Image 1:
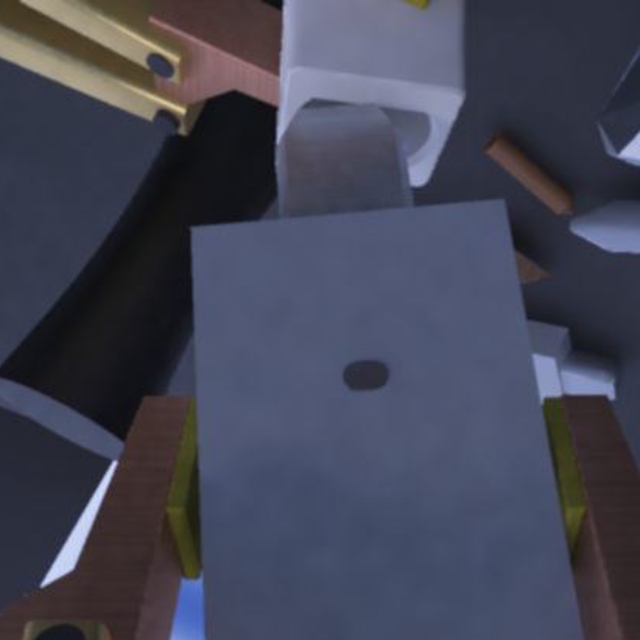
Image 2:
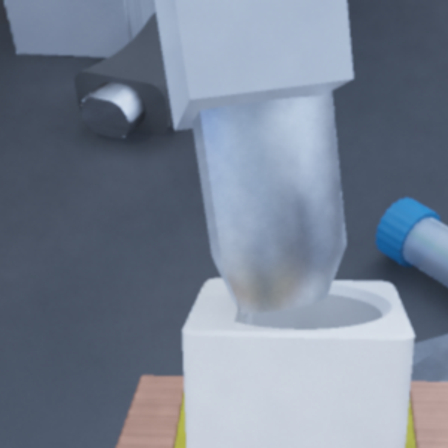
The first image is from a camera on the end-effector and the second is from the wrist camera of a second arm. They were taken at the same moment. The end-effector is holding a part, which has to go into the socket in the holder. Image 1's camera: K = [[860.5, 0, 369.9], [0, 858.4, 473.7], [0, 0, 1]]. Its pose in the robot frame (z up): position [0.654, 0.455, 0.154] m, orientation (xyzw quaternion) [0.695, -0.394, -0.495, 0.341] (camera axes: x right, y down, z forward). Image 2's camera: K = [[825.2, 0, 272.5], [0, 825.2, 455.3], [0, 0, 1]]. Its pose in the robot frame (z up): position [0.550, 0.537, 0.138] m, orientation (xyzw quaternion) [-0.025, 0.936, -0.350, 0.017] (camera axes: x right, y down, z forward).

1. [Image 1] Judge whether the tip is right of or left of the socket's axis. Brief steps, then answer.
Tip at [337, 125], socket at [364, 135]
Gap along the axis ≈ 1.1 mm
Pushed straight in, it lands at [337, 117]
Its miss has a component of 26.8 px left
Scale that way ≈ 7.54 px/mm
Offset = 26.8 / 7.54 = 3.6 mm
Answer: left
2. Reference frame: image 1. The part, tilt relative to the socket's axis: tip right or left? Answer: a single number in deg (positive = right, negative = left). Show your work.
Tip at [337, 125]
50 mm back along its center line: [375, 485]
If it were straight, that would be at [324, 500]
The difference has a component of 50.0 px right
At about 8.75 px/mm, that's 50.0 / 8.75 = 5.7 mm
Its rear end leans asin(5.7 / 50) = 7° that way, so its tip points left
Answer: -7
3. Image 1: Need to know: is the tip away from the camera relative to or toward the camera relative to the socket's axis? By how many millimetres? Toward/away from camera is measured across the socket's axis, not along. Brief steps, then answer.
Image 1: tip at [337, 125], socket at [364, 135]
Image 2: tip at [269, 302], socket at [298, 303]
Let g be the gap along the axis, d the offset away from image 1's camera, and s the offset to the right in image 1
s ≈ -3.6 mm
In image 1 it looks -1.1 mm out along the axis: 0.83 g + 0.56 d + 0.01 s = -1.1
In image 2 it looks -3.0 mm across the axis (right is positive): 0.99 d - 0.13 s = -3.0
Solving: g = 1.1 mm, d = -3.5 mm
Answer: 3.5 mm toward
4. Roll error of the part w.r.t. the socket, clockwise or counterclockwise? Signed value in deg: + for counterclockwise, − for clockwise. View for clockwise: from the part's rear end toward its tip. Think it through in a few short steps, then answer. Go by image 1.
Across its tip, its midline runs from [292, 129] to [382, 121]
Matched to the socket, that would run from [292, 123] to [382, 127]
So it's rolled about 11° counterclockwise
Answer: 11
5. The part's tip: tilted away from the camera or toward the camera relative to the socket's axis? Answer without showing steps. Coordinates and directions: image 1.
away
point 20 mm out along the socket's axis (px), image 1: [360, 271]
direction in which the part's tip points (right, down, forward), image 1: [-0.10, -0.94, 0.34]
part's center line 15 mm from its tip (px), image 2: [250, 147]
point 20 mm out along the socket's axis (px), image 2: [303, 100]
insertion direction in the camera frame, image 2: [-0.01, 0.91, 0.42]
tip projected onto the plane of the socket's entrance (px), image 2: [269, 312]
